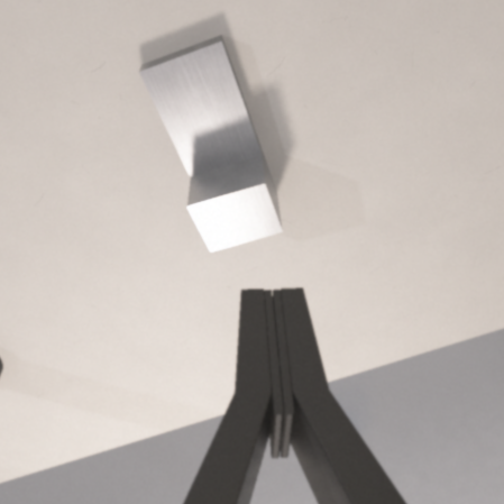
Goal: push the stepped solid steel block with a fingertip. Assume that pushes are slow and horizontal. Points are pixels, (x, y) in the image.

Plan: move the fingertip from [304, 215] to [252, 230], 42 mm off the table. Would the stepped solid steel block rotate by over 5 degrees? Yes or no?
Yes
